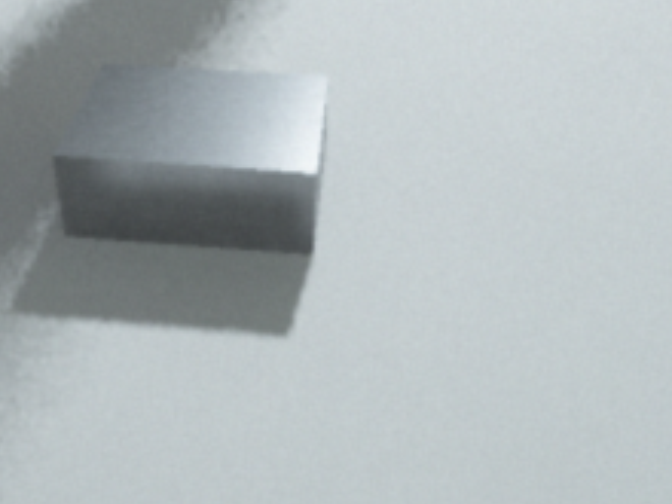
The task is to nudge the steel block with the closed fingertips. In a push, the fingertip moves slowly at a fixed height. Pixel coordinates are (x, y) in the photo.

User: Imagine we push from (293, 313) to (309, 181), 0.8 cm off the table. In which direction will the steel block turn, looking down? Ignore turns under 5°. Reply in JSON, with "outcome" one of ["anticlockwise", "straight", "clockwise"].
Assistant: {"outcome": "anticlockwise"}
